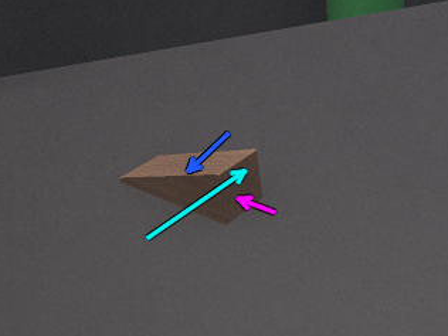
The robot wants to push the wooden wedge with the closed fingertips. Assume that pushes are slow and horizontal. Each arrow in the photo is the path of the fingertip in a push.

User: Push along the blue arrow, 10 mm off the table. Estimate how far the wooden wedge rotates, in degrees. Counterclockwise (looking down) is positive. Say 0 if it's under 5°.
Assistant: 20
